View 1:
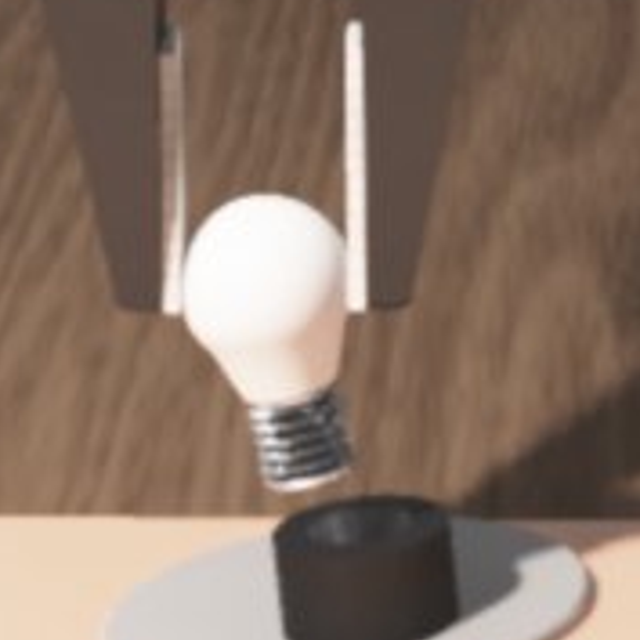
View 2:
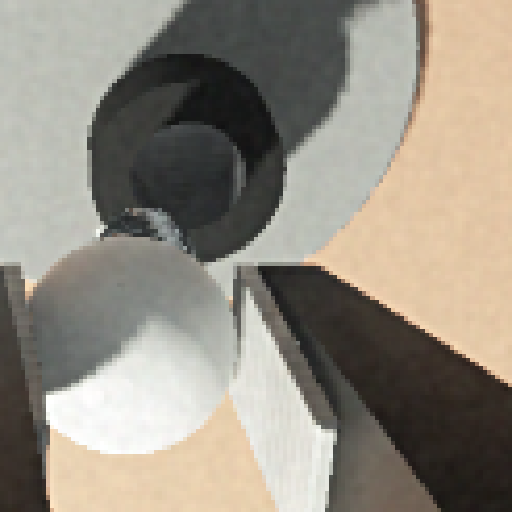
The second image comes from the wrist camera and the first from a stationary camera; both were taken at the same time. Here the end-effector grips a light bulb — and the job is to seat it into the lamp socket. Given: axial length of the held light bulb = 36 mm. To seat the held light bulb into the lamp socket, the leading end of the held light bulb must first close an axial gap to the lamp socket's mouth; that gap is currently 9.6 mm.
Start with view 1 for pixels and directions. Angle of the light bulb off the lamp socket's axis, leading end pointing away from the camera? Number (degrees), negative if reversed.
-1
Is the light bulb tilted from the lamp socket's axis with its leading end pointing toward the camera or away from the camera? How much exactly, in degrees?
Toward, 1°
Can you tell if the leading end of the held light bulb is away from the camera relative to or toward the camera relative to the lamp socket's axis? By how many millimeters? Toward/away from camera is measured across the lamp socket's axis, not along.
Toward, 6 mm
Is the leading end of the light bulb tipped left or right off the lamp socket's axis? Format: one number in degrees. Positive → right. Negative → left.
+6
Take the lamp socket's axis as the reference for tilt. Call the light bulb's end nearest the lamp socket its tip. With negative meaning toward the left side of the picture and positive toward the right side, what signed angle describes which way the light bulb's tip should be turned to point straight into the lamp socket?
-6°
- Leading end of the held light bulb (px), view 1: x=310, y=474
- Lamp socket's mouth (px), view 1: x=360, y=525
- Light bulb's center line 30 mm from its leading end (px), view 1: x=258, y=249
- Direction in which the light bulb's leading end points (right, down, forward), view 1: [0.20, 0.96, 0.18]
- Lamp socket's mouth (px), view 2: x=187, y=176
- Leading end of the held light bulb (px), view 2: x=143, y=254
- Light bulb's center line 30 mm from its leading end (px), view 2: x=122, y=363
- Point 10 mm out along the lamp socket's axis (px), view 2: x=193, y=205
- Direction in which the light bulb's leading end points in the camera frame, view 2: [0.20, -0.40, 0.89]
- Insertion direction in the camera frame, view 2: [0.09, -0.42, 0.90]
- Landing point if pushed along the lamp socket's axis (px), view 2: x=139, y=224
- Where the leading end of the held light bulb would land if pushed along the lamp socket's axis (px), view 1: x=318, y=546
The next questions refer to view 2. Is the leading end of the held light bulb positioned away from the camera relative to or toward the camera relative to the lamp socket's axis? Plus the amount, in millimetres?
Away, 5 mm
